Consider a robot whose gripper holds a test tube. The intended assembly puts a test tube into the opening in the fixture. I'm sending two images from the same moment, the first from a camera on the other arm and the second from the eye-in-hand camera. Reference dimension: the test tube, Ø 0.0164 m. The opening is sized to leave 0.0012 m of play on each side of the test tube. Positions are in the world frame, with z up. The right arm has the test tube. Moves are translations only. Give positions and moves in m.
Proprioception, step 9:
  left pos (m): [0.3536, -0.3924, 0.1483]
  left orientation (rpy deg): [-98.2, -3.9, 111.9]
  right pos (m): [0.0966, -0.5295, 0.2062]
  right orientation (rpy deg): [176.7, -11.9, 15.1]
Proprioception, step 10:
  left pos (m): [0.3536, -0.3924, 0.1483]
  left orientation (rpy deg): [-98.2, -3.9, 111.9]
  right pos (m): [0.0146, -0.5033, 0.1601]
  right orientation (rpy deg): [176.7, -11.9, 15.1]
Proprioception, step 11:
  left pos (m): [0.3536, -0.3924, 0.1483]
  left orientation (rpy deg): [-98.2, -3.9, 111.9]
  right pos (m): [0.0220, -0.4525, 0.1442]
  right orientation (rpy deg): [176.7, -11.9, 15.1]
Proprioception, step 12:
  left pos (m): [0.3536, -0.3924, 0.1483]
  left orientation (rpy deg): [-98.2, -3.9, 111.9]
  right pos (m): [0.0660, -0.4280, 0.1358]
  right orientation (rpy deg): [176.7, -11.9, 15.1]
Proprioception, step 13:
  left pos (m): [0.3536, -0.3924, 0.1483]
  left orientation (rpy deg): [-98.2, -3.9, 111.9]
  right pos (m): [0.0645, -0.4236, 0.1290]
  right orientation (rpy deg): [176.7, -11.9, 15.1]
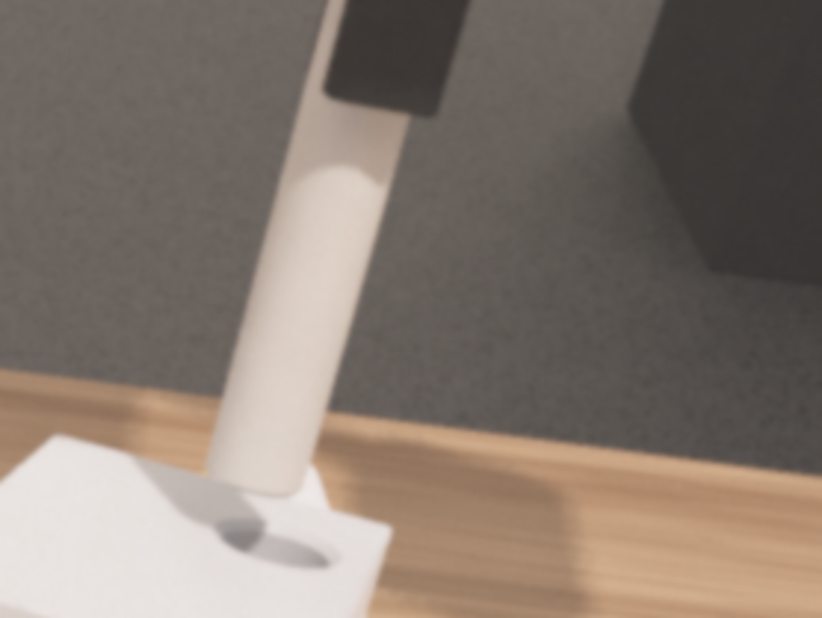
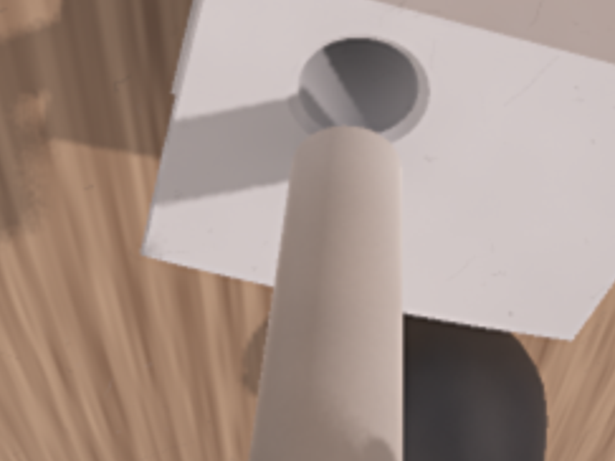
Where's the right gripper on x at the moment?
0.0645 m

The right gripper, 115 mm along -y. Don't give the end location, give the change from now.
[0.0000, -0.1150, 0.0000]
